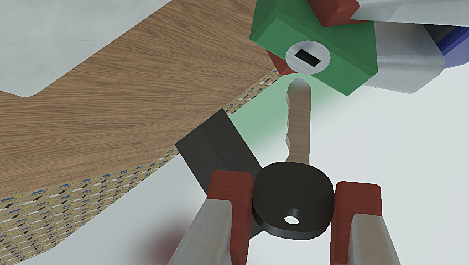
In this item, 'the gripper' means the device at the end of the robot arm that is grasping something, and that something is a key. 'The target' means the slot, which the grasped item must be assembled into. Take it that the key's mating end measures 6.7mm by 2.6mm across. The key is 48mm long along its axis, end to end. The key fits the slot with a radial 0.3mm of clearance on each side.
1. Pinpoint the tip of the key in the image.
(298, 82)
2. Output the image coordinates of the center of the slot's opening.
(307, 58)
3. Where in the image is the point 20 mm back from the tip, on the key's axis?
(296, 135)
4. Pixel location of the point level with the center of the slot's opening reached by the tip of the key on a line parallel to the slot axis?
(300, 65)
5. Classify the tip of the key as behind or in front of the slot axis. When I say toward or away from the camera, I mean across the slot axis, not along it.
Behind
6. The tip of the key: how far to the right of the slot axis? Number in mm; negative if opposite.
-2
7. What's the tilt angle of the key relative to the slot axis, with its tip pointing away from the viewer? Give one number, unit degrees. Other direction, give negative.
+1
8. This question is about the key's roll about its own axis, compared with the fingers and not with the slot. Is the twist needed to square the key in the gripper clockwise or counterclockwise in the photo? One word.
counterclockwise
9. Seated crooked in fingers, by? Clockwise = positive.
+6°
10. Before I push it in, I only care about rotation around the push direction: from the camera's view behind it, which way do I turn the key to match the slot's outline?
Clockwise
